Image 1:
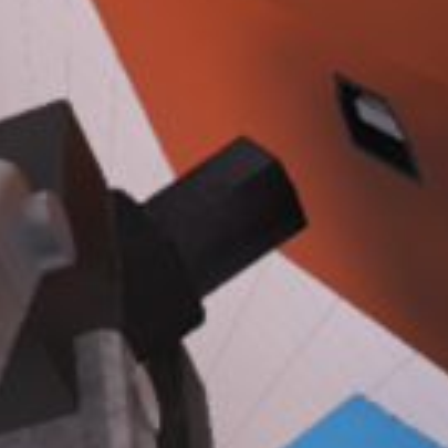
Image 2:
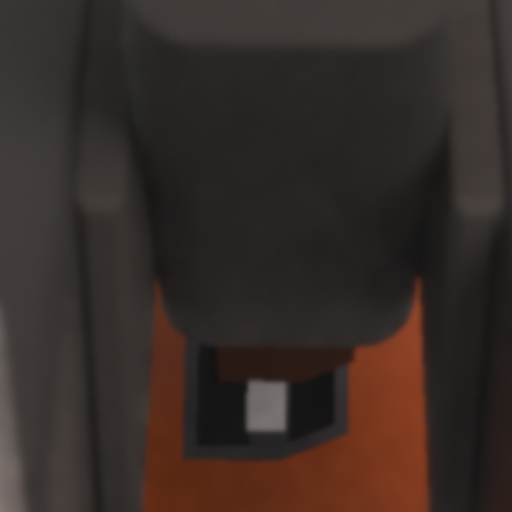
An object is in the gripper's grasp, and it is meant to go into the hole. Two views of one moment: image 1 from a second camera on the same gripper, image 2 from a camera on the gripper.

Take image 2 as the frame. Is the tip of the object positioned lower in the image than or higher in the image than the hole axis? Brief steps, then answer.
Tip at x=287, y=312, hole at x=266, y=373
Gap along the axis ≈ 10.1 mm
Pushed straight in, it lands at x=291, y=357
Its miss has a component of 15.5 px toward the top of the picture
Scale that way ≈ 16.68 px/mm
Offset = 15.5 / 16.68 = 0.9 mm
=> higher
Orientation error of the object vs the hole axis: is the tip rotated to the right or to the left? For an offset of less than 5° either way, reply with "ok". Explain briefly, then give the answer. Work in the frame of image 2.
Tip at x=287, y=312
30 mm back along its center line: x=289, y=122
If it were straight, that would be at x=270, y=135
The difference has a component of 19.2 px to the right
At about 22.71 px/mm, that's 19.2 / 22.71 = 0.8 mm
Its rear end leans asin(0.8 / 30) = 2° that way, so its tip points to the left
=> ok
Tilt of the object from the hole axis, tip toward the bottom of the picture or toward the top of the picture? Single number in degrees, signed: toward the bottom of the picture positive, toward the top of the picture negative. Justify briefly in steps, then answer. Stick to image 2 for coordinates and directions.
Tip at x=287, y=312
30 mm back along its center line: x=289, y=122
If it were straight, that would be at x=270, y=135
The difference has a component of 13.6 px toward the top of the picture
At about 21.48 px/mm, that's 13.6 / 21.48 = 0.6 mm
Its rear end leans asin(0.6 / 30) = 1° that way, so its tip points toward the bottom of the picture
=> 1
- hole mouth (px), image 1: x=373, y=126
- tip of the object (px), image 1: x=273, y=176
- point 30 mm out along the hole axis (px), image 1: x=104, y=326
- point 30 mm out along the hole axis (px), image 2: x=245, y=223
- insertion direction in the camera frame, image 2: [0.03, 0.31, 0.95]
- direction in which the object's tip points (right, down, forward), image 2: [0.01, 0.33, 0.94]
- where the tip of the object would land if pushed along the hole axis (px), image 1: x=362, y=109
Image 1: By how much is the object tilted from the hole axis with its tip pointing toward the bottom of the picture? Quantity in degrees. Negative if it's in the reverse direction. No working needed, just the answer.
2
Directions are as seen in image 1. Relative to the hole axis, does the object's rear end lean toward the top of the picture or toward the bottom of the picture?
up
